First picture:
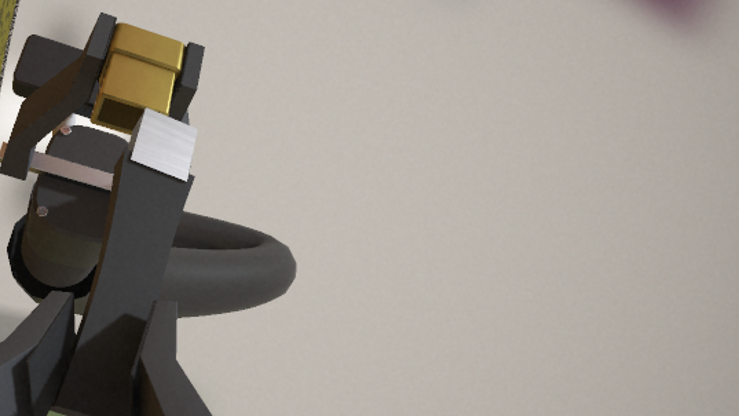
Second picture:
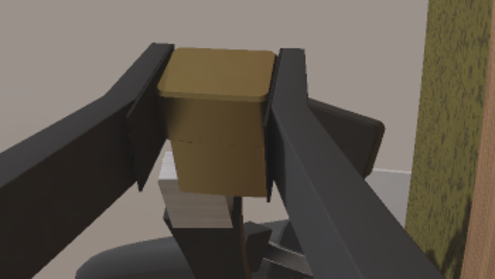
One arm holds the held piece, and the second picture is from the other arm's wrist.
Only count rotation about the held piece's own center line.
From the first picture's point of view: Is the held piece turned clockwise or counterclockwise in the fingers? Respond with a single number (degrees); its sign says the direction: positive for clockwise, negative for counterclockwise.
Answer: 25
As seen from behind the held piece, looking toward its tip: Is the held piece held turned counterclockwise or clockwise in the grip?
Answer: Clockwise
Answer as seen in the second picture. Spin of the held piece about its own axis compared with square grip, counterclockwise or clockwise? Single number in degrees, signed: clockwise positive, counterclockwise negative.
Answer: -25
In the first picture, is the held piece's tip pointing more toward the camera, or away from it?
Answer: Away
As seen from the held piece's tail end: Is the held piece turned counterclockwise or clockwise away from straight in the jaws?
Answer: Clockwise
